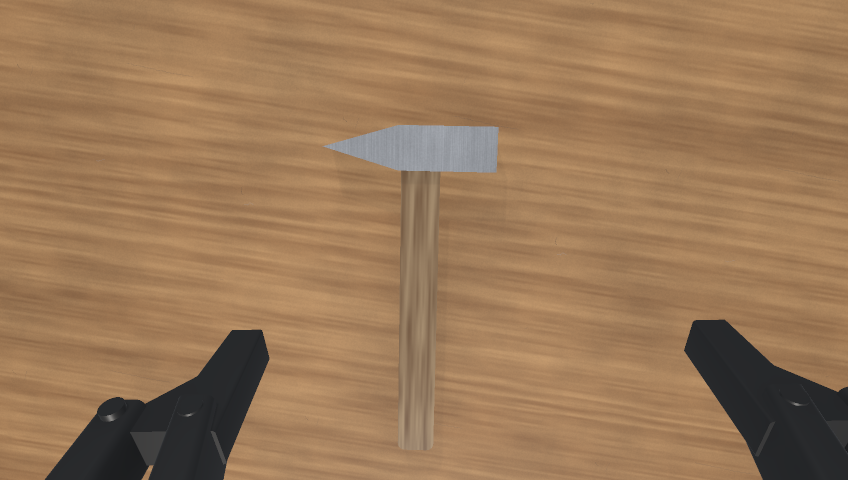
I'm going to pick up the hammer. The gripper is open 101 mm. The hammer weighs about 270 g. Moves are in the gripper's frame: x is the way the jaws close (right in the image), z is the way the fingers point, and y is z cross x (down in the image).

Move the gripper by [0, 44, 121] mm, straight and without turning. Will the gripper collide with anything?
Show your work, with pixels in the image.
Path of the gripper's tip: [474, 340] to [453, 246]
Height above the table: 144 mm to 15 mm
Nothing is in the way.
Answer: No.

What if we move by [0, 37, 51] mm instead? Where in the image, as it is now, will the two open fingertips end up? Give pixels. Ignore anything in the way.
[326, 325] and [598, 319]

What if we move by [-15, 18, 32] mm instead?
[261, 320] and [578, 313]
